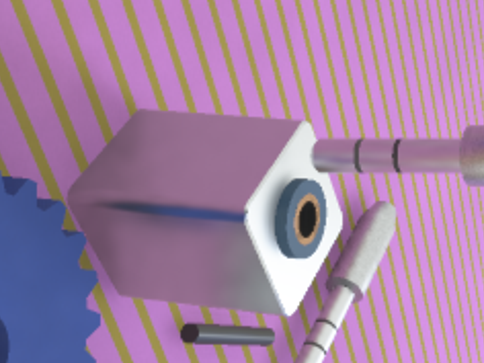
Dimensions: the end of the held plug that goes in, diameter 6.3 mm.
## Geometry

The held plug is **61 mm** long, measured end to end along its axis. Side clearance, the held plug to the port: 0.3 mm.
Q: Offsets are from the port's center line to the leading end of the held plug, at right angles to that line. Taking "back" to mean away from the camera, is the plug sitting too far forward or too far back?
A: too far forward

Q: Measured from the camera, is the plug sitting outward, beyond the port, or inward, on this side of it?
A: Inward

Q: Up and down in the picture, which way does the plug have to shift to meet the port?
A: Down

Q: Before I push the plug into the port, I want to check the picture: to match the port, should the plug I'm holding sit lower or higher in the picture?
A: lower

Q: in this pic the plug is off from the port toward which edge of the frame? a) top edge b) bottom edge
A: a

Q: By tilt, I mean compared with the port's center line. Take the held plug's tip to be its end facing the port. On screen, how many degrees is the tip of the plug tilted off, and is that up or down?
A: 4.2°, down

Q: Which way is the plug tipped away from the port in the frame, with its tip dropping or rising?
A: dropping

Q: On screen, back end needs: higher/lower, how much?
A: Lower, 4.2°
